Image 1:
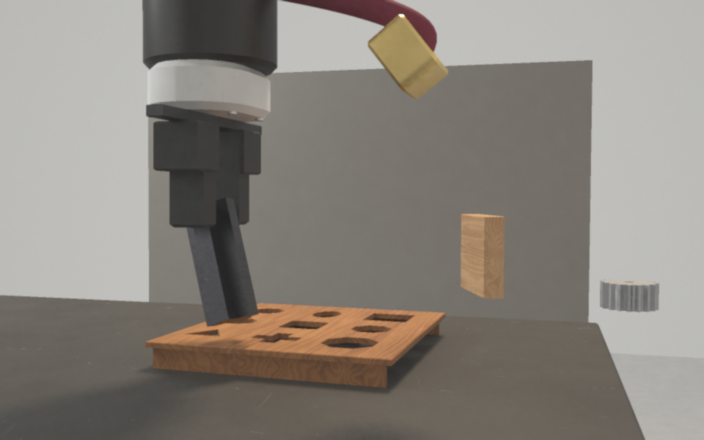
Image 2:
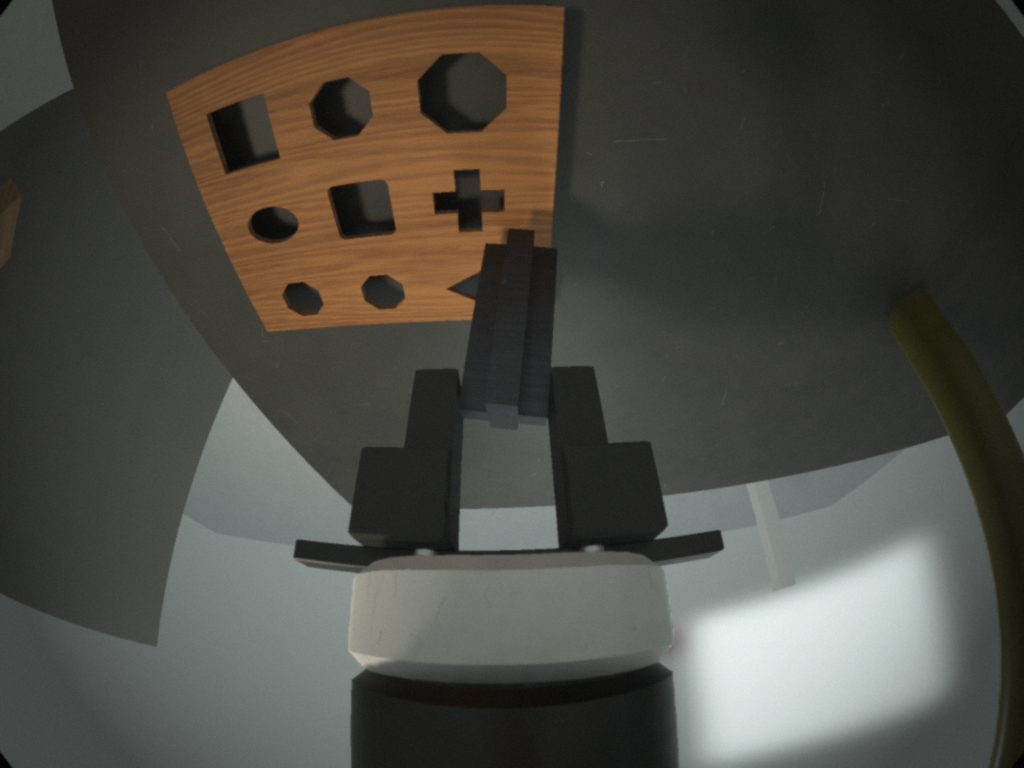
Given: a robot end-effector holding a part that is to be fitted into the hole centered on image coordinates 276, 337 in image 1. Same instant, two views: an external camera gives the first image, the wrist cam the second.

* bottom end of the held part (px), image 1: (232, 320)
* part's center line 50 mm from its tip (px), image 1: (214, 232)
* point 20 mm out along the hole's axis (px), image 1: (276, 302)
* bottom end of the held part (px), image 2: (521, 253)
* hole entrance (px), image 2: (468, 201)
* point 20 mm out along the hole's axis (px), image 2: (465, 226)
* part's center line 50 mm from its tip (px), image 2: (507, 371)
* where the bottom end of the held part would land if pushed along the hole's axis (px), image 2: (519, 237)
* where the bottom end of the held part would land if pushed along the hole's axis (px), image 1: (232, 342)
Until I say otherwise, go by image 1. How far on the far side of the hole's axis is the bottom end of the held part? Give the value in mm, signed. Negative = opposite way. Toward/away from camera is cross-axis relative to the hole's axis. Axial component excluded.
-11.0
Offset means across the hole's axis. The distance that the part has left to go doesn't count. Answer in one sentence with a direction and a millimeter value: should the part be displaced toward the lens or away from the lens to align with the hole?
It should be displaced 11.0 mm away from the lens.
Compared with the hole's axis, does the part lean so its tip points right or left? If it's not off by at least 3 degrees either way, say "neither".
right
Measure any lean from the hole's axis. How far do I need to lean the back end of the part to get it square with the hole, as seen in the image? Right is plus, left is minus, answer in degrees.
12°
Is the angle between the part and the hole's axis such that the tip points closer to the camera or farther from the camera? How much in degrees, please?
closer, 14 degrees
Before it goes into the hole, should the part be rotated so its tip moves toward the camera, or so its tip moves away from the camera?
It should be rotated so its tip moves away from the camera.
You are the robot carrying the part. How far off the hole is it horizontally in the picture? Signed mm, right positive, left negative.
-24.0 mm
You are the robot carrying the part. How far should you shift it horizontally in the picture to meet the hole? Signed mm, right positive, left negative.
+24.0 mm
